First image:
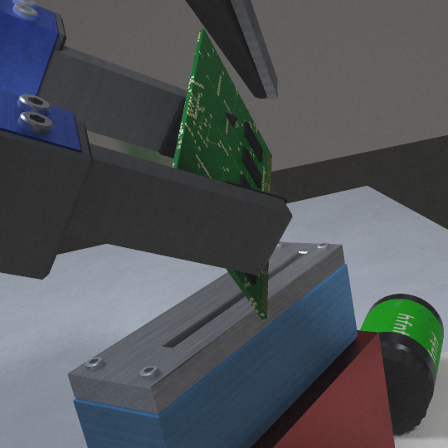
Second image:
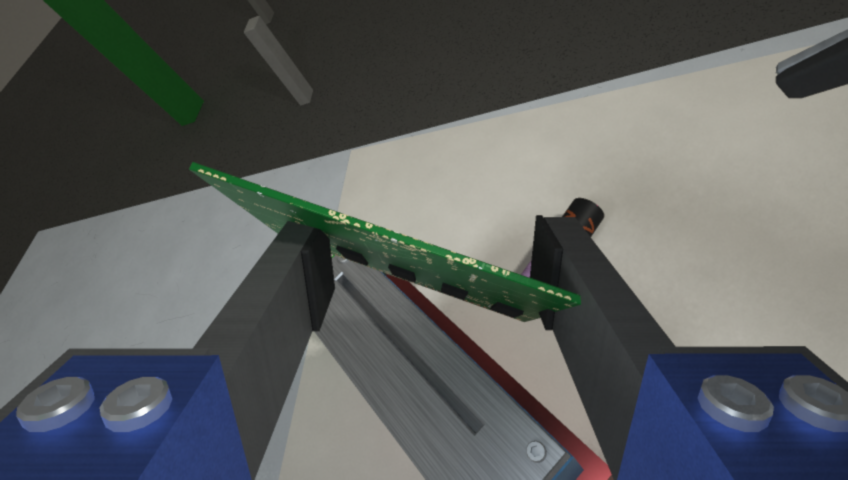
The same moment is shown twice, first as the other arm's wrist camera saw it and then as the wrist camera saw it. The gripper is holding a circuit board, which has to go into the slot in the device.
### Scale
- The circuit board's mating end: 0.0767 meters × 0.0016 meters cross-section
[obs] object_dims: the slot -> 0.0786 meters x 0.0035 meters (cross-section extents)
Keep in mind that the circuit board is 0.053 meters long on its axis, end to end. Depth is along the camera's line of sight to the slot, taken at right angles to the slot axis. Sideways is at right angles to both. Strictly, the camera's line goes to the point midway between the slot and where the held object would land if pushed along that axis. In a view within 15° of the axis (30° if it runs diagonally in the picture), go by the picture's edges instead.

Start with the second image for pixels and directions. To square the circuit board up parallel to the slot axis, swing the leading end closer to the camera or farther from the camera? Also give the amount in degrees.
28° closer

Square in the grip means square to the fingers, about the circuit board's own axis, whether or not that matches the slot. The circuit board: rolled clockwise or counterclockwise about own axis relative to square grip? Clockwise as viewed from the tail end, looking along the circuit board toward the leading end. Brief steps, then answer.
Across its leading end, its midline runs from (287, 235) to (519, 317)
Square in the fingers, that would run from (277, 276) to (524, 274)
So it's rolled about 20° clockwise
Answer: clockwise

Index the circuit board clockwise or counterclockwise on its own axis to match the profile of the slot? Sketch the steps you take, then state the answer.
Across its leading end, its midline runs from (287, 235) to (519, 317)
Matched to the slot, that would run from (317, 193) to (491, 365)
So it's rolled about 25° counterclockwise
Answer: clockwise
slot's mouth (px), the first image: (244, 292)
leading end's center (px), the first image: (267, 227)
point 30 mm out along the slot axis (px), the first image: (227, 210)
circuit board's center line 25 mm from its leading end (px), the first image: (234, 171)
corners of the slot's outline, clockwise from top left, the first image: (163, 345), (298, 251), (306, 252), (172, 346)
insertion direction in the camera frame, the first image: [0.14, 0.94, 0.32]
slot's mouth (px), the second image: (397, 340)
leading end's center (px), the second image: (400, 275)
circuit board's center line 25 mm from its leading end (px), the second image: (393, 259)
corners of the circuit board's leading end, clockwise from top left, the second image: (288, 233), (520, 315), (518, 320), (286, 238)
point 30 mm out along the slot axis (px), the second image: (353, 304)
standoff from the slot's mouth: 24.3 mm
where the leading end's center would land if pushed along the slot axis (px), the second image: (429, 307)
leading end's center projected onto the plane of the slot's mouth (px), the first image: (280, 295)
